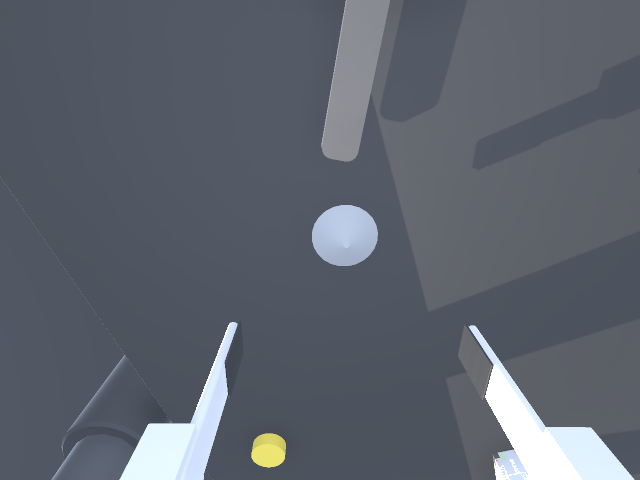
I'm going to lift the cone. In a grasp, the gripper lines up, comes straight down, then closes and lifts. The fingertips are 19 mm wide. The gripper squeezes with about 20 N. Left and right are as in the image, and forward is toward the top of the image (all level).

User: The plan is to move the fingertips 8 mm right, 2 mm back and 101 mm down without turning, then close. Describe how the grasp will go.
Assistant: The fingers miss it, and close on air.
